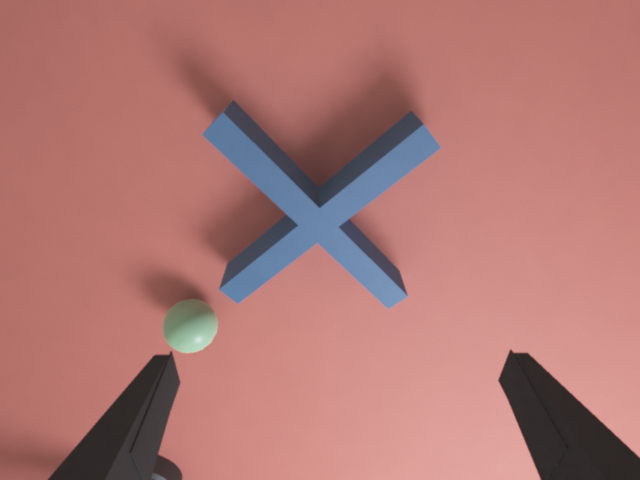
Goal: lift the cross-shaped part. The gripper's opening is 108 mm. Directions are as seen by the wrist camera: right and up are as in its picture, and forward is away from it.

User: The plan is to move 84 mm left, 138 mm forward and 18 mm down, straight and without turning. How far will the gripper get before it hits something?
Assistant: All the way
